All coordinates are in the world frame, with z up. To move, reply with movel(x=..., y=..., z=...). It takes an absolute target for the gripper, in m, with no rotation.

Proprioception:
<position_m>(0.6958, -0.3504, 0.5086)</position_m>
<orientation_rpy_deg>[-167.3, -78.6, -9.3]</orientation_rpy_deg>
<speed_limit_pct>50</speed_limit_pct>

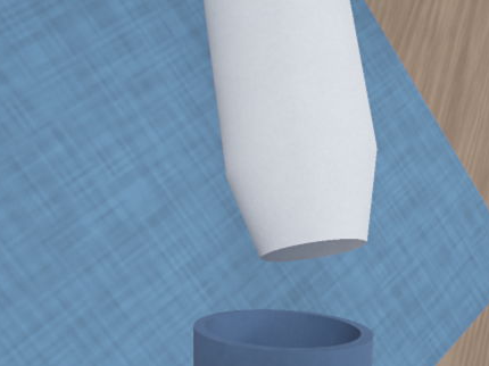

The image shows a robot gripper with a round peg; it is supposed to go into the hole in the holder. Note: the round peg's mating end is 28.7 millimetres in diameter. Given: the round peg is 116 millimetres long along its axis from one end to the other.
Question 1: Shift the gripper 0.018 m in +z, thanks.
movel(x=0.6958, y=-0.3504, z=0.5266)
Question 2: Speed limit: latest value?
50%
